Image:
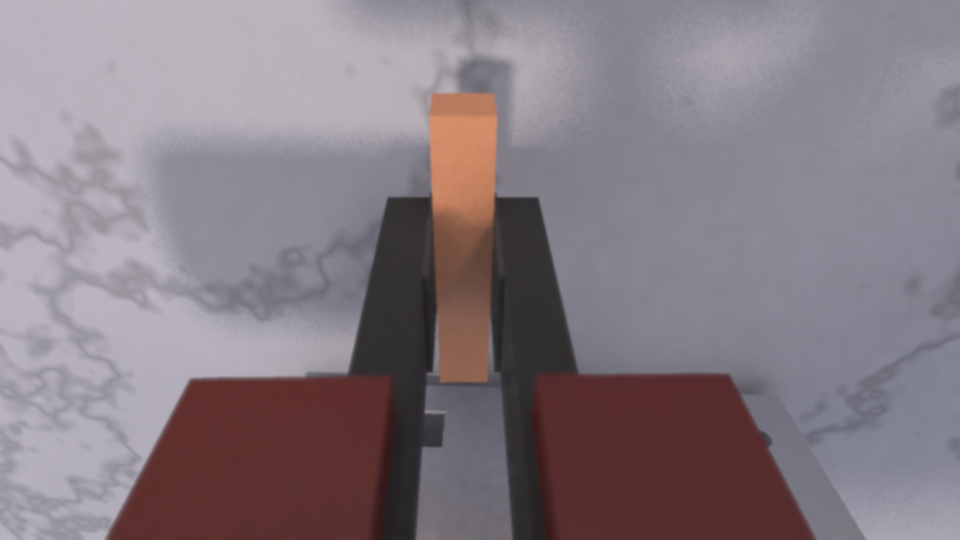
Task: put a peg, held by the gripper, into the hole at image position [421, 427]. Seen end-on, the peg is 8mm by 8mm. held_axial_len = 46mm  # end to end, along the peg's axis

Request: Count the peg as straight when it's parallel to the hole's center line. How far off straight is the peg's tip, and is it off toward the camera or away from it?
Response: 5.4°, away from the camera
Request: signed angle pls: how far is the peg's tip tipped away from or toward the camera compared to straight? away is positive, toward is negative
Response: +5.4°
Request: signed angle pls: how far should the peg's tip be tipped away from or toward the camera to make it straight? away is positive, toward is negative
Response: -5.4°
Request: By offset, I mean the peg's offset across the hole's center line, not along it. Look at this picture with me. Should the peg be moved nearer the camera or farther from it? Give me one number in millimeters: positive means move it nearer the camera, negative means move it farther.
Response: -8.2 mm
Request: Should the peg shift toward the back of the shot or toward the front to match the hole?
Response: Toward the back
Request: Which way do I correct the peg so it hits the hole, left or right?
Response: left
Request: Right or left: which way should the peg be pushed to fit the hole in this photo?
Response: It should be pushed to the left.
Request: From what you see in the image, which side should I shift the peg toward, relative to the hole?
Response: The left
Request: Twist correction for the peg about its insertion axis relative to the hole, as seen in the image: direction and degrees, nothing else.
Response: clockwise 3.3°
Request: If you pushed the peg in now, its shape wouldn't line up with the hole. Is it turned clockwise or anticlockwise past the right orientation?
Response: It's turned anticlockwise past it.
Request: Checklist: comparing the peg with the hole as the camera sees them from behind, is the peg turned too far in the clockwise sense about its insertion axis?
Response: No
